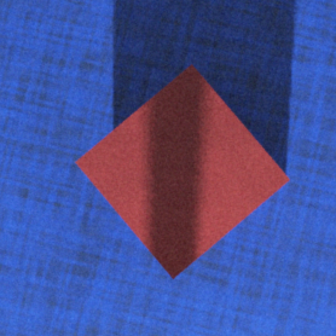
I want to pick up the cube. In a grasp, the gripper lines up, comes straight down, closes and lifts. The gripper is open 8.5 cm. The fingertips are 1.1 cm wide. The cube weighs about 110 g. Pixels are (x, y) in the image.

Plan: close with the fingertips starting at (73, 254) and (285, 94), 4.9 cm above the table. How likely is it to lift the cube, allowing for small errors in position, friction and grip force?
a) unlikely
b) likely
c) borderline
c
